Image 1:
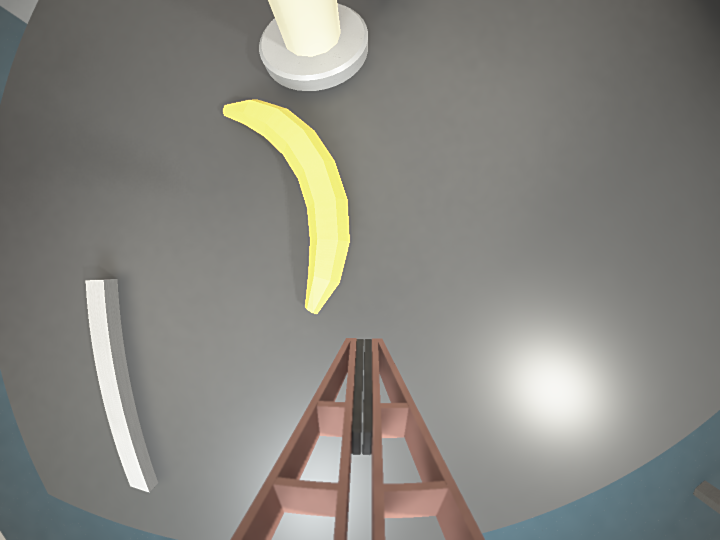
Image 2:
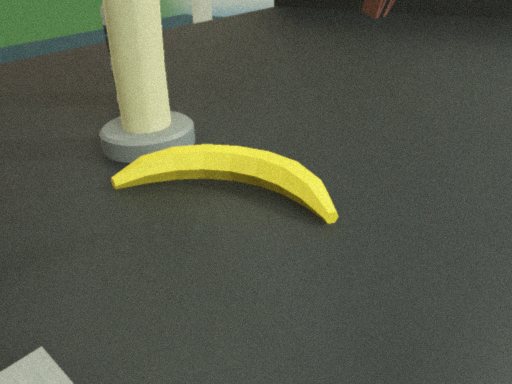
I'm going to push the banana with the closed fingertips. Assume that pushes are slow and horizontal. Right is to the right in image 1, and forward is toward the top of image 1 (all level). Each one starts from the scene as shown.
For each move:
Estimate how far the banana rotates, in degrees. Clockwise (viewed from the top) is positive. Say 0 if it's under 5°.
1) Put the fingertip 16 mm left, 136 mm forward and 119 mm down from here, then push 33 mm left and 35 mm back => -14
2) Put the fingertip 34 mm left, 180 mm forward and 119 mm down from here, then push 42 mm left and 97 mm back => -37
